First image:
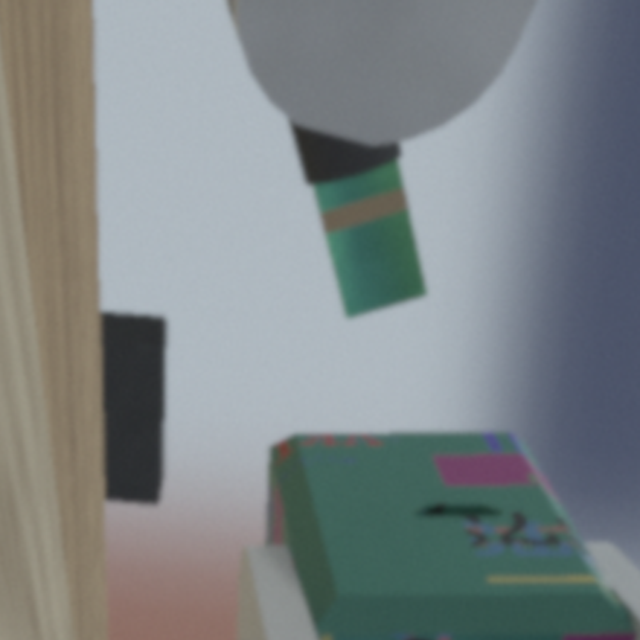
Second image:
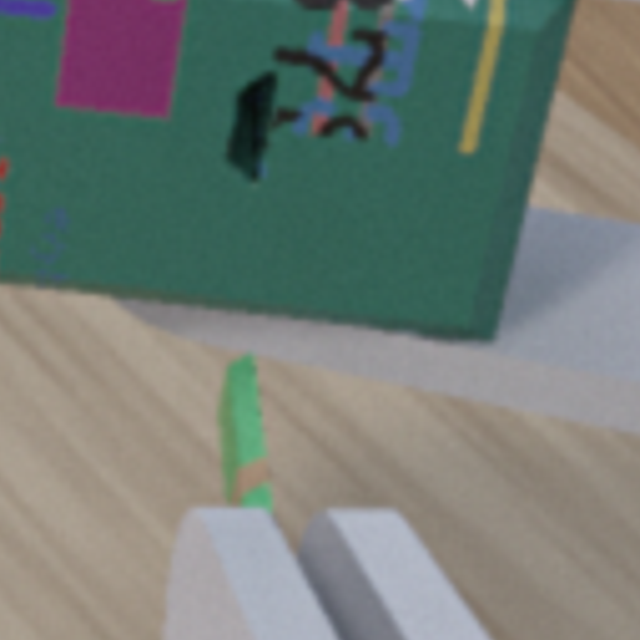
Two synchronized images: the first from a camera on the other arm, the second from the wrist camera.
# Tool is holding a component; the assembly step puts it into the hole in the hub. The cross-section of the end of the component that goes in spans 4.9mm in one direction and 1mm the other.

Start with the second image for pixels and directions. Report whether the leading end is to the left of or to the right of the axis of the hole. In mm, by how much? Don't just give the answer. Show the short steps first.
Leading end at (233, 388), hole at (251, 128)
Gap along the axis ≈ 13.4 mm
Pushed straight in, it lands at (235, 233)
Its miss has a component of 14.2 px left
Scale that way ≈ 22.34 px/mm
Offset = 14.2 / 22.34 = 0.6 mm
Answer: 0.6 mm left
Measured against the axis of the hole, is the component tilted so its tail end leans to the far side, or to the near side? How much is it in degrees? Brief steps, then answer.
Leading end at (233, 388)
10 mm back along its center line: (254, 580)
If it were straight, that would be at (231, 524)
The difference has a component of 63.4 px to the far side
At about 20.74 px/mm, that's 63.4 / 20.74 = 3.1 mm
Its tail end leans asin(3.1 / 10) = 18° that way, so its leading end points to the near side
Answer: 18° to the far side
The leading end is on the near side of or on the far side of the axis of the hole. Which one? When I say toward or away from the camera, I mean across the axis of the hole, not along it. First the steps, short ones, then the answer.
The second image: leading end at (233, 388), hole at (251, 128)
The first image: leading end at (385, 304), hole at (456, 509)
Let g be the gap along the axis, d the offset away from the second image's camera, and s the offset to the right in the second image
s ≈ -0.6 mm
In the second image it looks 10.8 mm out along the axis: 0.45 g + 0.89 d = 10.8
In the first image it looks 11.7 mm out along the axis: 0.91 g - 0.15 d - 0.38 s = 11.7
Solving: g = 13.5 mm, d = 5.3 mm
Answer: Far side
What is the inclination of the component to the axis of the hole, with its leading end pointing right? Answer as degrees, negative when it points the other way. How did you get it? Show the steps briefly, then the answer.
Leading end at (233, 388)
10 mm back along its center line: (254, 580)
If it were straight, that would be at (231, 524)
The difference has a component of 24.2 px right
At about 25.61 px/mm, that's 24.2 / 25.61 = 0.9 mm
Its tail end leans asin(0.9 / 10) = 5° that way, so its leading end points left
Answer: -5
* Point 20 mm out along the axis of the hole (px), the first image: (486, 191)
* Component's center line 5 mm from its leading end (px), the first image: (367, 228)
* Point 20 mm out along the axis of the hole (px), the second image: (249, 362)
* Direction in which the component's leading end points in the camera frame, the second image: [0.02, -0.80, 0.60]
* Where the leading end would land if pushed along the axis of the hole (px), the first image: (371, 511)
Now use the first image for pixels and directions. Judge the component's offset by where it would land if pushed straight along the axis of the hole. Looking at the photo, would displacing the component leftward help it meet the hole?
No
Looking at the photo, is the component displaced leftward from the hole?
Yes
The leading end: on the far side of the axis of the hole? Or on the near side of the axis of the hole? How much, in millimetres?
1.2 mm to the near side
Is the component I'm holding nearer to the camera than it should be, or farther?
It's nearer than it should be.
